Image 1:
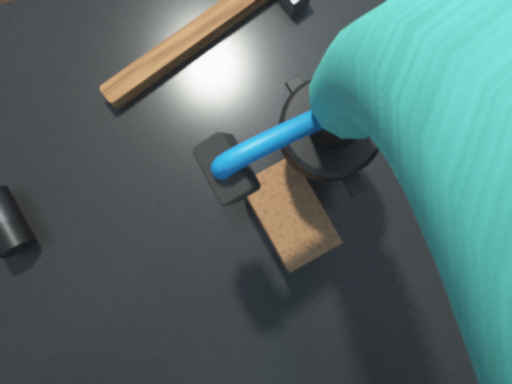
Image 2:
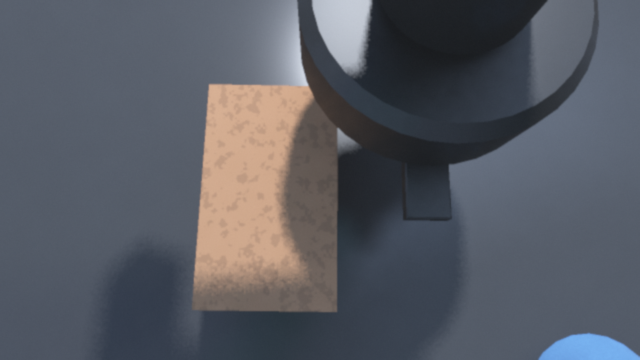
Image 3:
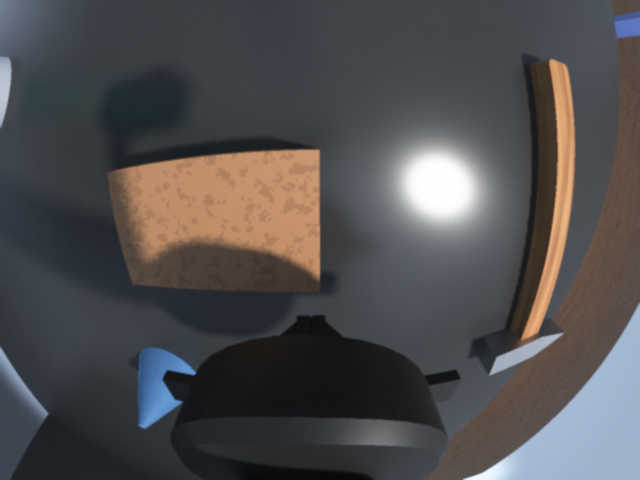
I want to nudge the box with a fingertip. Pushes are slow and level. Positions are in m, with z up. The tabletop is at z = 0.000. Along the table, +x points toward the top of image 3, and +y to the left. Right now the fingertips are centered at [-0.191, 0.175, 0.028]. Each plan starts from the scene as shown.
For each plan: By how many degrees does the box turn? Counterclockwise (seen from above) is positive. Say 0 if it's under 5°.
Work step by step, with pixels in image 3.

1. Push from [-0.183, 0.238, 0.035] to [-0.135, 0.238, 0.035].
Center of mass: [218, 215]
Path: [184, 314] to [160, 221]
Looking along the push, its line passes 0.021 m left of the center of mass.
Pushing on the left turns it clockwise.
Answer: -27

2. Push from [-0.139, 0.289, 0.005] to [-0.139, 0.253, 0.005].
Center of mass: [218, 215]
Path: [122, 215] to [168, 212]
Looking along the push, its line passes 0.001 m right of the center of mass.
That leaves almost no lever to turn it.
Answer: 0

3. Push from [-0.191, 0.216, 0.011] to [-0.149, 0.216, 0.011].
Center of mass: [218, 215]
Path: [239, 302] to [228, 231]
Looking along the push, its line passes 0.001 m right of the center of mass.
That leaves almost no lever to turn it.
Answer: 0

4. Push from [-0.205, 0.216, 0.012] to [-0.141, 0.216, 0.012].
Center of mass: [218, 215]
Path: [243, 322] to [226, 217]
Looking along the push, its line passes 0.001 m right of the center of mass.
That leaves almost no lever to turn it.
Answer: 0

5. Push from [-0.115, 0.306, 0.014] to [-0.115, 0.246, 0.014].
Center of mass: [218, 215]
Path: [89, 182] to [164, 169]
Looking along the push, its line passes 0.023 m left of the center of mass.
Pushing on the left turns it clockwise.
Answer: -14

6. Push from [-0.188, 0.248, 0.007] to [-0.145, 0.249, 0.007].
Center of mass: [218, 215]
Path: [190, 292] to [175, 223]
Looking along the push, its line passes 0.032 m left of the center of mass.
Pushing on the left turns it clockwise.
Answer: -18

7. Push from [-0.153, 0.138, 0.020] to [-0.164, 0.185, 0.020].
Center of mass: [218, 215]
Path: [390, 245] to [289, 267]
Looking along the push, its line passes 0.032 m left of the center of mass.
Pushing on the left turns it clockwise.
Answer: -17

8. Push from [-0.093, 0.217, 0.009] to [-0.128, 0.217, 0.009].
Center of mass: [218, 215]
Path: [218, 117] to [222, 189]
The line of the push goes through the center of mass.
That leaves almost no lever to turn it.
Answer: 0
